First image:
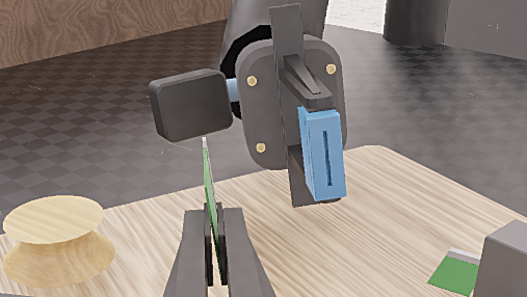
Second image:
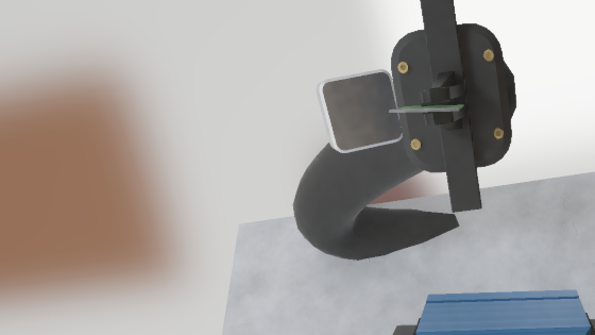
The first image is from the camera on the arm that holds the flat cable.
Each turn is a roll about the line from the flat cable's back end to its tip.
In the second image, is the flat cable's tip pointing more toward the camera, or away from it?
toward

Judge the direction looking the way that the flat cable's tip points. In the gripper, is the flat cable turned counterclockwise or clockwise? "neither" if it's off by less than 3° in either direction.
counterclockwise
